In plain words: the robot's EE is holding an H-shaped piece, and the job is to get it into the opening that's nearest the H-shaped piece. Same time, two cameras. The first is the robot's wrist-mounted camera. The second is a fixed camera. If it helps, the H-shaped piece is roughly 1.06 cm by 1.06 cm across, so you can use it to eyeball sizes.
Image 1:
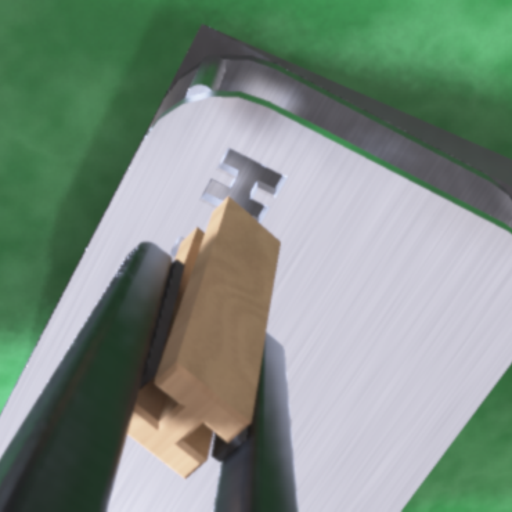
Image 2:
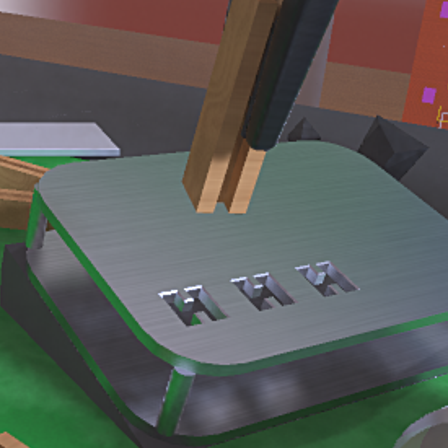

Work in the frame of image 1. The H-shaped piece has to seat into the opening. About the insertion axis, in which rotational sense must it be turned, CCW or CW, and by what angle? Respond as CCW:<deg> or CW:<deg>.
CCW:15
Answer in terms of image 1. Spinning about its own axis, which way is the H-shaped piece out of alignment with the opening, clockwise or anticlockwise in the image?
It's out clockwise.
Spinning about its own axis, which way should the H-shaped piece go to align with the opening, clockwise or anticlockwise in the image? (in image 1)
It should go anticlockwise.
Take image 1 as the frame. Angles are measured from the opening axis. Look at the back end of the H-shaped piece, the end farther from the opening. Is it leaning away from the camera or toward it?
Toward it
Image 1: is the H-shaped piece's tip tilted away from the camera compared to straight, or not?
yes
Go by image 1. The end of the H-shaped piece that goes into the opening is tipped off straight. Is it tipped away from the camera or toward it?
away
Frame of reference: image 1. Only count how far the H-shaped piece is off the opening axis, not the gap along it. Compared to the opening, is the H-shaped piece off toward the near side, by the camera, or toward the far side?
Toward the near side, 5.7 mm.
